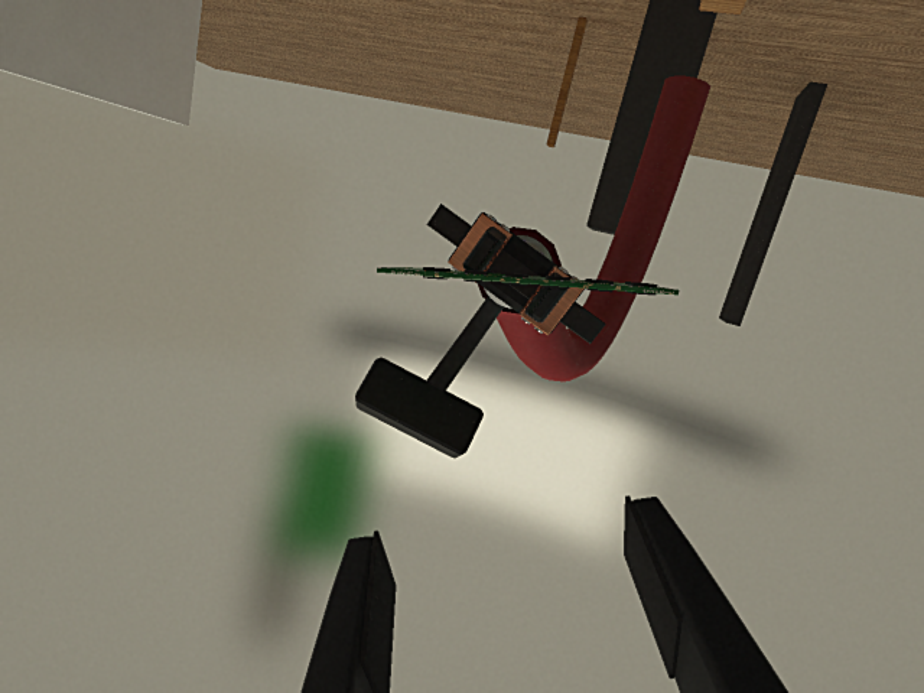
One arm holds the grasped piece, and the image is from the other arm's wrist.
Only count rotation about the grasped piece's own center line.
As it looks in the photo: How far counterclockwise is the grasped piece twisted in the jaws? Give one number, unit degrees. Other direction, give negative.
32
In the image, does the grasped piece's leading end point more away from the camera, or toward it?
toward
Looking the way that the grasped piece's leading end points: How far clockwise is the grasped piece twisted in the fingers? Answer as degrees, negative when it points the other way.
32
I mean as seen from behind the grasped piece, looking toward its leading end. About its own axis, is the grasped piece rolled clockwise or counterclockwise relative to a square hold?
clockwise
